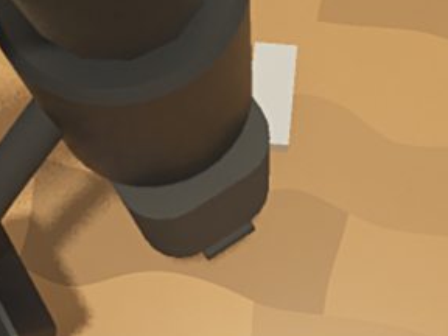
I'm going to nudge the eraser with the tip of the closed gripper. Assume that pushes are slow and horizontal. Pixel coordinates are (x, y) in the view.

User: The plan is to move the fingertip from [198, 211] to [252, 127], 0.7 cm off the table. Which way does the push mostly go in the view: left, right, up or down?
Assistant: up

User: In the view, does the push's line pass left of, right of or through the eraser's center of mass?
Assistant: Through it

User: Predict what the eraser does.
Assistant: It slides along with almost no turn.
